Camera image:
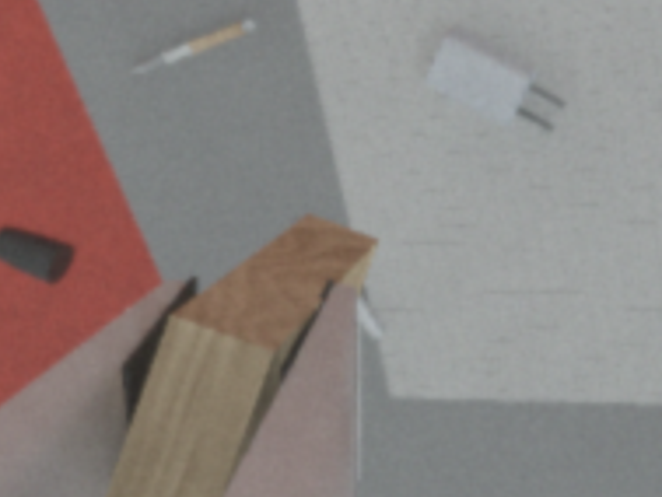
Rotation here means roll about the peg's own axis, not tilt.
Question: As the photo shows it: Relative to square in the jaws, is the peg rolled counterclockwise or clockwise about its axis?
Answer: clockwise
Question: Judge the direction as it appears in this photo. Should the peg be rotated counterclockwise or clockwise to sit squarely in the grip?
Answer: counterclockwise
